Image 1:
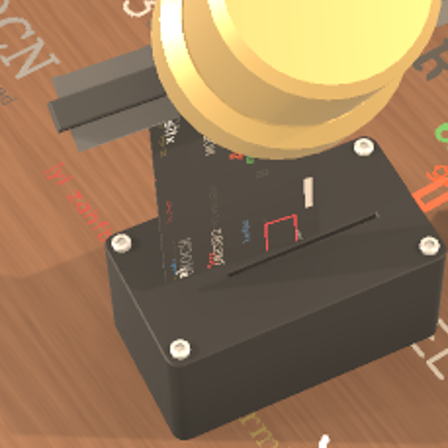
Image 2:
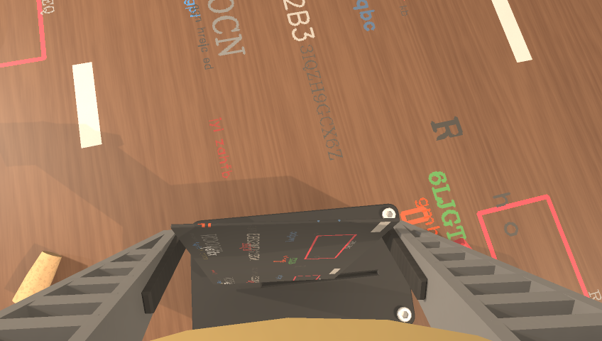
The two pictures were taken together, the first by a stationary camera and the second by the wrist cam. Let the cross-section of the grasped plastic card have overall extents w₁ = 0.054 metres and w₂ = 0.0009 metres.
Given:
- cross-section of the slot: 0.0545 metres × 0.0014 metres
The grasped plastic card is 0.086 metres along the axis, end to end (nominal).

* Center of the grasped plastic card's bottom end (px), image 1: (243, 257)
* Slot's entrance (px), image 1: (303, 244)
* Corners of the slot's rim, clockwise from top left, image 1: (229, 272), (372, 214), (374, 217), (231, 275)
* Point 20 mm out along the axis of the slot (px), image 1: (303, 208)
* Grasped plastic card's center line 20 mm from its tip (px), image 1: (240, 211)
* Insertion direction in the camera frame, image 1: [0.01, 0.57, 0.82]
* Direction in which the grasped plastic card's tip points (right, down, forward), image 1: [0.05, 0.73, 0.68]
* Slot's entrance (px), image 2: (320, 278)
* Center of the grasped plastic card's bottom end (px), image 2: (274, 280)
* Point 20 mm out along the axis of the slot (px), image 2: (326, 281)
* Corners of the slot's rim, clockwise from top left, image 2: (263, 282), (375, 271), (376, 274), (263, 286)
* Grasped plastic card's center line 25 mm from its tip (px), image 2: (277, 270)
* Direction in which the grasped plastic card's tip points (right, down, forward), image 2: [-0.10, 0.43, 0.90]
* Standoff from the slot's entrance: 4.3 mm
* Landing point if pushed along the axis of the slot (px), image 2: (275, 280)
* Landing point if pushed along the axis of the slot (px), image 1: (243, 264)
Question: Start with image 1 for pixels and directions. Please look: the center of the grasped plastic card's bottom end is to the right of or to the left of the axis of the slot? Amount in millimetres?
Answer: 19.5 mm left
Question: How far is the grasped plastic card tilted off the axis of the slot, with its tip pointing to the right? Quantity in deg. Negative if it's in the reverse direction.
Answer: 2
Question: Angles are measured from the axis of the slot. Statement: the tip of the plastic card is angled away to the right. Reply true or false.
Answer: true
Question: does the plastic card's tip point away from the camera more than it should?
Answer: no
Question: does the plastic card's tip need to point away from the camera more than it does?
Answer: yes
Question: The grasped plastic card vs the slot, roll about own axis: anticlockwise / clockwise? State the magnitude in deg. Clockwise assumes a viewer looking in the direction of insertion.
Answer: 3° clockwise
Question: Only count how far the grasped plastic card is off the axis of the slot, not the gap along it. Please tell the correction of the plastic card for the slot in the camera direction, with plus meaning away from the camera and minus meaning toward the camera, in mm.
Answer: +8.0 mm
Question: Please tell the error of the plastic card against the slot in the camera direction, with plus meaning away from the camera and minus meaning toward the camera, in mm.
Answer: -8.0 mm
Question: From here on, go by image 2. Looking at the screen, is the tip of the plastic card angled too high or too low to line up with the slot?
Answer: Too low
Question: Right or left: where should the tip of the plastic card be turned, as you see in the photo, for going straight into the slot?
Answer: right
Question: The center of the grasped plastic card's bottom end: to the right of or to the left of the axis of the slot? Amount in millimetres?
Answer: 21.1 mm left
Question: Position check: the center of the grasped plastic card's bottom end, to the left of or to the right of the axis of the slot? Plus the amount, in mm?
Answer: 21.1 mm left
